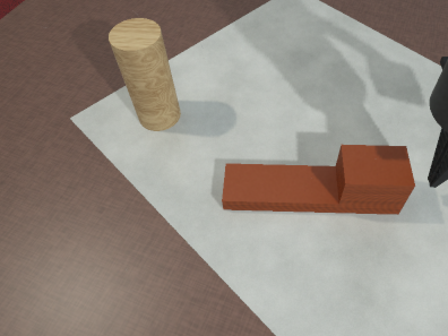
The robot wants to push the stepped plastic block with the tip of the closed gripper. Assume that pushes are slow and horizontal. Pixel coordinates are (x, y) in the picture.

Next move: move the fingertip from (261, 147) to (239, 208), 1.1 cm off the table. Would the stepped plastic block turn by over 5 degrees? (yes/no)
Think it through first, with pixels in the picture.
In the picture, it goes mostly down.
The center of mass is at (335, 183). Projected to the push's height, it's at (334, 187).
The push's line passes left of the center of mass.
Pushing down, left of the center of mass, turns it counterclockwise.
Answer: yes
